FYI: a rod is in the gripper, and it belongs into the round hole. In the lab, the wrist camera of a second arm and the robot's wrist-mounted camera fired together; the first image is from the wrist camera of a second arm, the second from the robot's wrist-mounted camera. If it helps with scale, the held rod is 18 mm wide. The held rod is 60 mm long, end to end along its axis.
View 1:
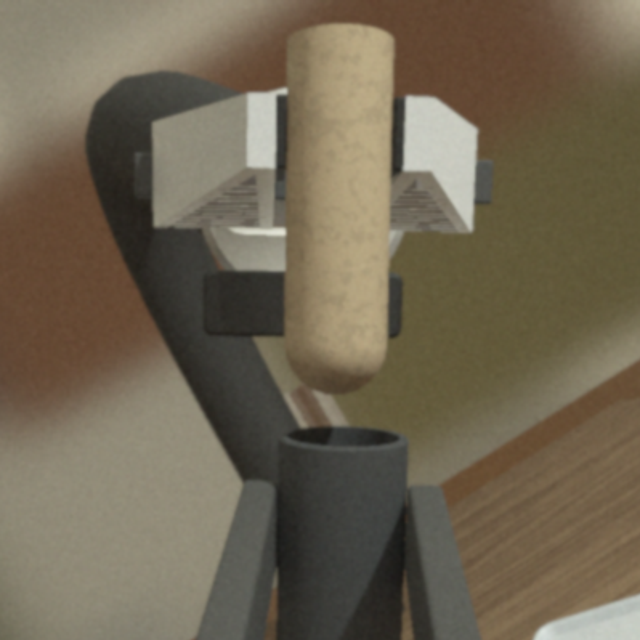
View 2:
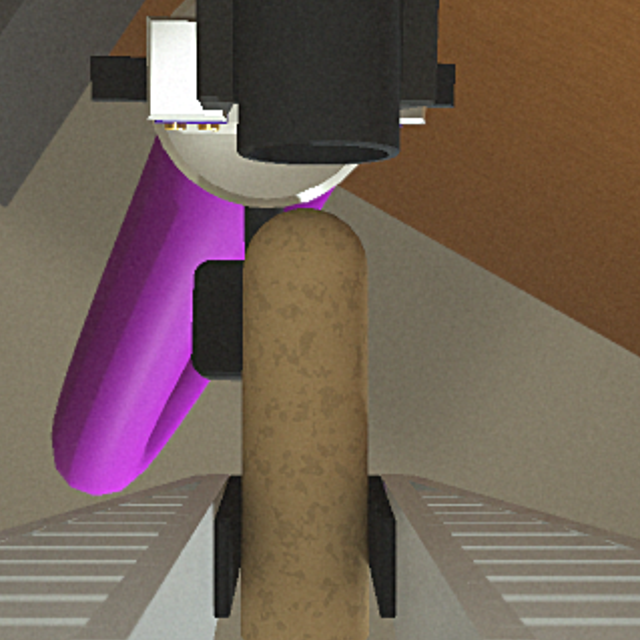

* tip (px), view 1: (334, 394)
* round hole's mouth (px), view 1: (343, 436)
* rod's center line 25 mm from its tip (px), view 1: (336, 250)
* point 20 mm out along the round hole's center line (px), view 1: (346, 324)
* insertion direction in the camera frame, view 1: [-0.01, 0.99, 0.14]
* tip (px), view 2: (305, 209)
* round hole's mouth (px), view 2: (318, 155)
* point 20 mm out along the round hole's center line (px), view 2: (318, 294)
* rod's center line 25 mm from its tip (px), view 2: (305, 383)
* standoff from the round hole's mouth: 8 mm
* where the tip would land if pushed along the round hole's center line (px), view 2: (305, 156)
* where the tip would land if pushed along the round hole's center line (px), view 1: (333, 437)
